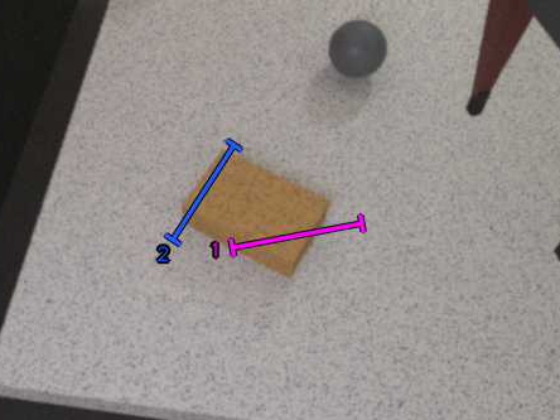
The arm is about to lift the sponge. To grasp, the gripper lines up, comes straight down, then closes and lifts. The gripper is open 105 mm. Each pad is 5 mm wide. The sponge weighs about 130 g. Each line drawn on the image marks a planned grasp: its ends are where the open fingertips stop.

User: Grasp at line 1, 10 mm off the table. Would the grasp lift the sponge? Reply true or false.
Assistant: false
